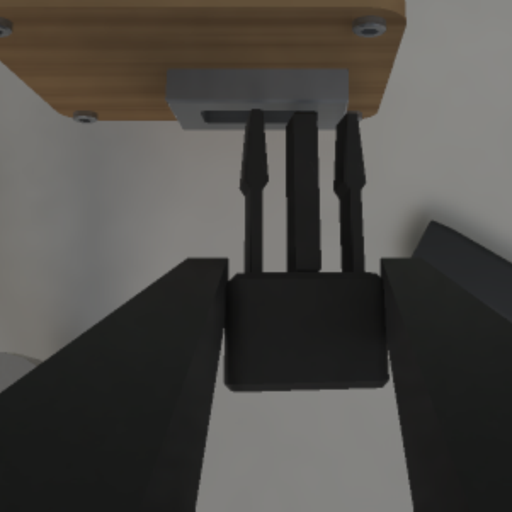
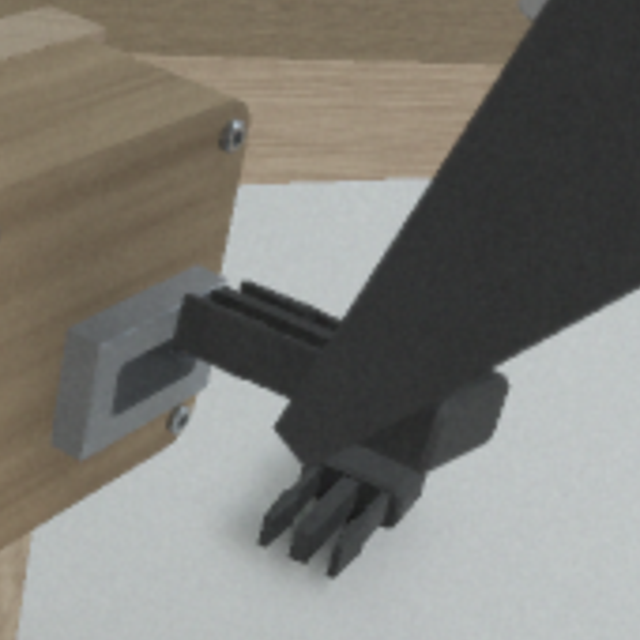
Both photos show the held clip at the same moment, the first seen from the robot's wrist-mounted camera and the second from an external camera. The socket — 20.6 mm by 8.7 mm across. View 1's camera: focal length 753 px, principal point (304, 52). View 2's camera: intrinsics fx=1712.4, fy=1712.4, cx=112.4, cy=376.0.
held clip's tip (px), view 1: (300, 118)
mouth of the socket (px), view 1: (260, 117)
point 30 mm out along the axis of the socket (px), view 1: (256, 294)
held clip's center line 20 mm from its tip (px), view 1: (303, 240)
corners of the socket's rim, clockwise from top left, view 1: (199, 110), (318, 110), (317, 123), (205, 123)
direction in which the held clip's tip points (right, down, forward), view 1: [-0.02, -0.93, 0.38]
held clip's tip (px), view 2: (210, 312)
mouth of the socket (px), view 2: (158, 368)
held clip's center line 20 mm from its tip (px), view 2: (330, 364)
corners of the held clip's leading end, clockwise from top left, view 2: (184, 294), (247, 279), (234, 328), (170, 346)
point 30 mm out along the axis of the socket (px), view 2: (336, 460)
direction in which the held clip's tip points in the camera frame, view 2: [-0.80, -0.38, 0.47]
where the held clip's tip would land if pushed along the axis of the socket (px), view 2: (196, 305)
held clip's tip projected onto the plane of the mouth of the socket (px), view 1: (300, 104)

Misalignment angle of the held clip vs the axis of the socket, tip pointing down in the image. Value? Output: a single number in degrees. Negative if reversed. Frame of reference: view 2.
2

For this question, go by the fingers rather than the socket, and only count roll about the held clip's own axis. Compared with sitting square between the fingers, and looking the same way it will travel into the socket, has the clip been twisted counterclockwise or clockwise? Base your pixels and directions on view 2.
clockwise

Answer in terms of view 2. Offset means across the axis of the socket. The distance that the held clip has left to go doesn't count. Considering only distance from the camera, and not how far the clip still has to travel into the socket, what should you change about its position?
Move it closer to the camera

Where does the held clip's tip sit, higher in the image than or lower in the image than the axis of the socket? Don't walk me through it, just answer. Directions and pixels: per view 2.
higher

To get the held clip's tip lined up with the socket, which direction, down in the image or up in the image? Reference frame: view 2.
down

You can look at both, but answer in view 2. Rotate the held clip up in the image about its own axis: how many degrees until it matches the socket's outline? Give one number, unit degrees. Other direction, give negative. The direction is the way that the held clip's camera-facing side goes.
-11

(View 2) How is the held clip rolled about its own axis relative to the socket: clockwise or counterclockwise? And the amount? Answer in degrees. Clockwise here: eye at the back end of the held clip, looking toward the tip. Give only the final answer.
11 deg clockwise
